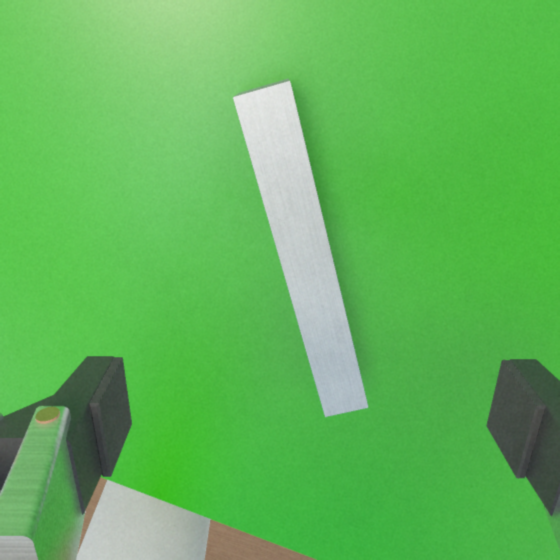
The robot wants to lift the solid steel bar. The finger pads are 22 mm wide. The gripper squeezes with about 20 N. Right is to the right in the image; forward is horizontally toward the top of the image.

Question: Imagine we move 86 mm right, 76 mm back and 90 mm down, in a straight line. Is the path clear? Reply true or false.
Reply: false

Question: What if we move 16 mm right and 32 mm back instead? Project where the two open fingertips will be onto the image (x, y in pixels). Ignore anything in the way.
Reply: (198, 482) and (528, 483)

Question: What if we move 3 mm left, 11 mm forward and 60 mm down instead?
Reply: (163, 265) and (424, 267)
